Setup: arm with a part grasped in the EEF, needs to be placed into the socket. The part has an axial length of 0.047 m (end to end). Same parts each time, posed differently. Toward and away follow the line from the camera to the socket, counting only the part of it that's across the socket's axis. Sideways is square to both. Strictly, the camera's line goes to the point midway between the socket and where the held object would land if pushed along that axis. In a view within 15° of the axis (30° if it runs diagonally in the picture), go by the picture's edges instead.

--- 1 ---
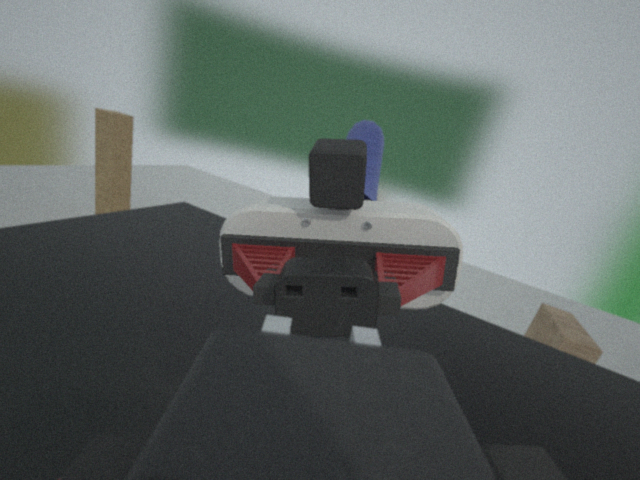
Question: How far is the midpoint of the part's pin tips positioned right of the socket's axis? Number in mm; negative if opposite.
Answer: 0.4
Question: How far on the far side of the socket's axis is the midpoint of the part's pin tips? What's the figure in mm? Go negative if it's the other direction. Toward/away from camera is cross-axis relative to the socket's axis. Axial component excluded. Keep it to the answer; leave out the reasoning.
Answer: -9.0

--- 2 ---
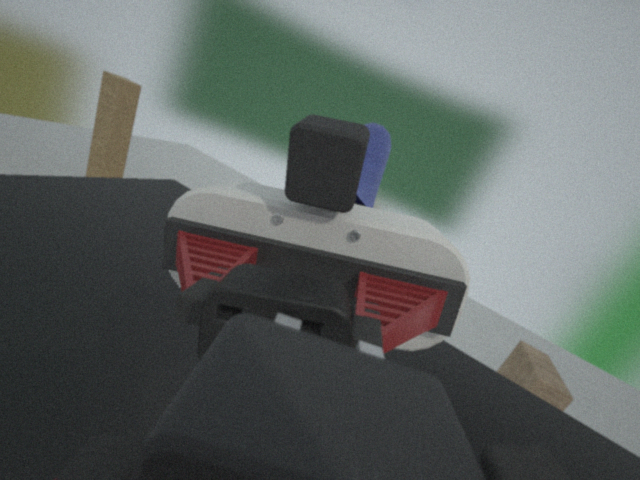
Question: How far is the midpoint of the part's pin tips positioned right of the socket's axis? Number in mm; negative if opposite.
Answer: 15.9

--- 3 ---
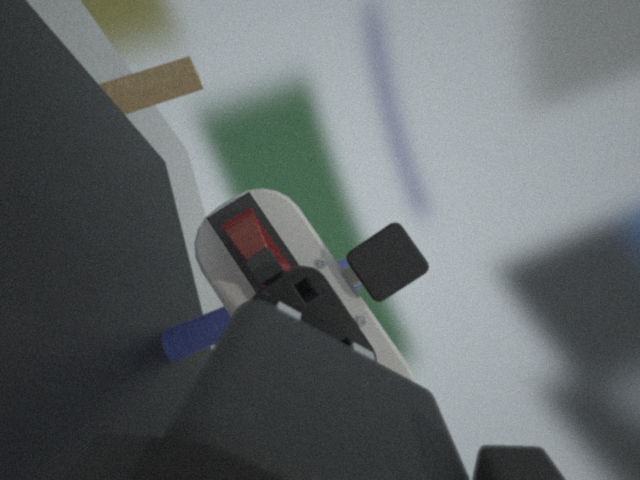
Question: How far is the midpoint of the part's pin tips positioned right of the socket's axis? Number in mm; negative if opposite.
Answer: -2.8
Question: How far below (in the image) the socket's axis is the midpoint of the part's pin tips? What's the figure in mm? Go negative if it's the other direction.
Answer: 0.5

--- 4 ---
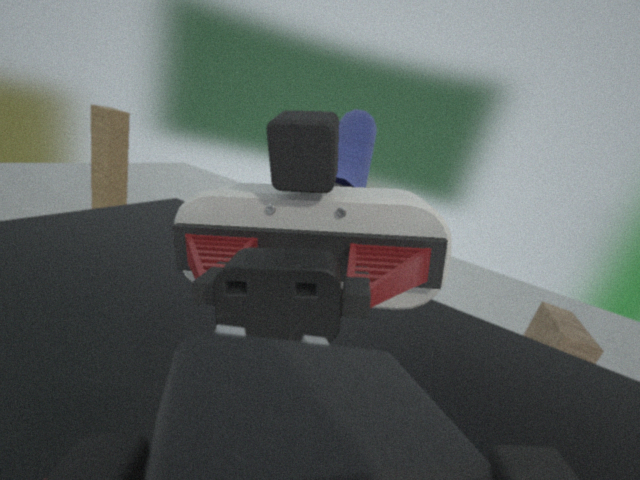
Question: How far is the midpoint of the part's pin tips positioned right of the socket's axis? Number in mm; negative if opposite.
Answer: 4.9
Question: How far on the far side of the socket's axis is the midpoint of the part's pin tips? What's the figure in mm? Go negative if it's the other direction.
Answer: 1.8

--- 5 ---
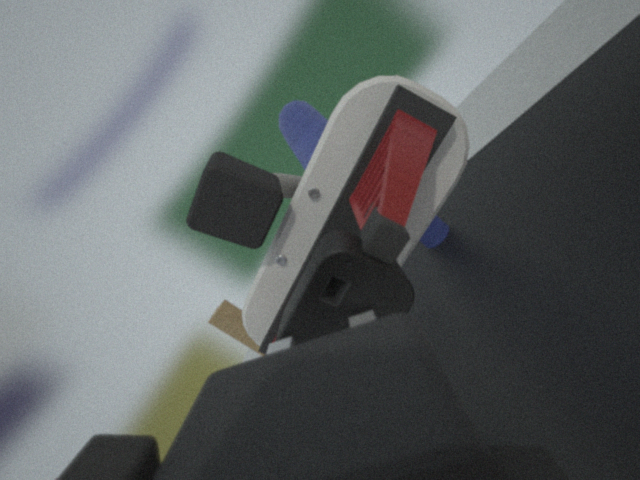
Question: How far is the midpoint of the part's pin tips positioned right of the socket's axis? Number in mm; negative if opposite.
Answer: 2.0
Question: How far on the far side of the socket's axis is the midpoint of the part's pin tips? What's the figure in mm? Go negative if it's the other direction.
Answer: 0.9

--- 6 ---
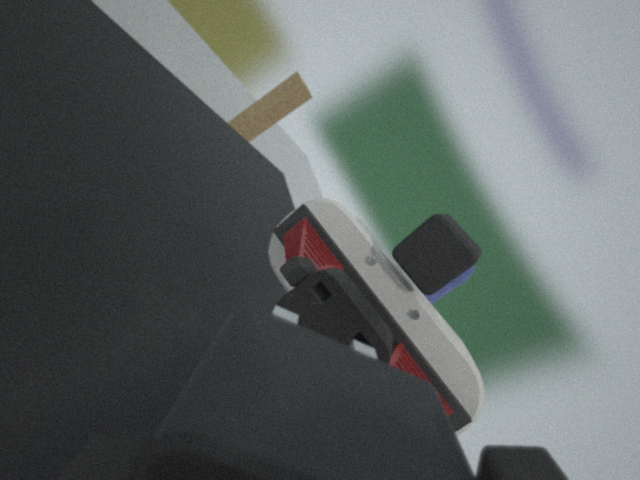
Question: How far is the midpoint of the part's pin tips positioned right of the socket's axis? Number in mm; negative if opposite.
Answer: 0.9
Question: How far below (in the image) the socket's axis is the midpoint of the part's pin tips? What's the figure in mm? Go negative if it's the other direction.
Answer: -1.8

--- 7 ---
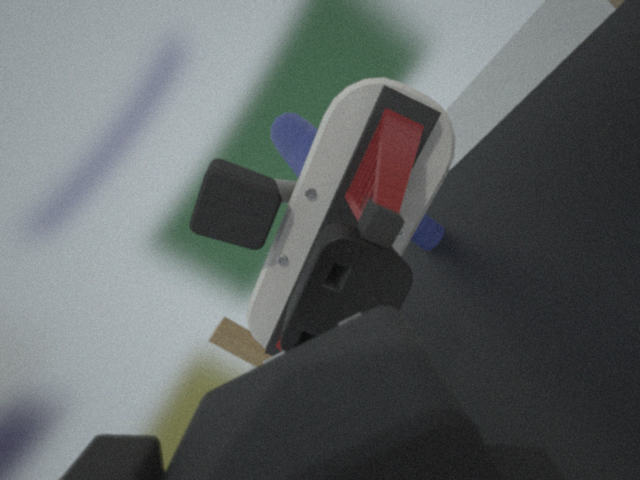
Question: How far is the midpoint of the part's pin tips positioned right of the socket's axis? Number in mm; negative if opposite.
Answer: -1.4
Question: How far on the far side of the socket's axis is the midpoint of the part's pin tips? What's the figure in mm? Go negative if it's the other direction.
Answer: 5.6

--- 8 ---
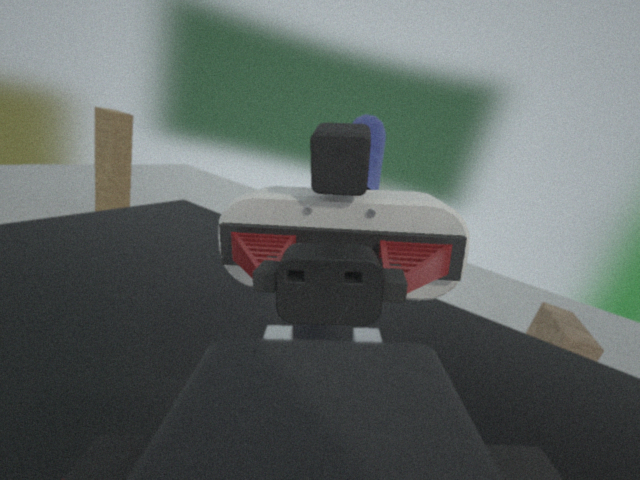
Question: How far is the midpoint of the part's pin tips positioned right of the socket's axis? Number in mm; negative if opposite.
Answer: 0.0
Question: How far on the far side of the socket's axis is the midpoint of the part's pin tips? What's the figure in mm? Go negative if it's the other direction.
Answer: 0.0
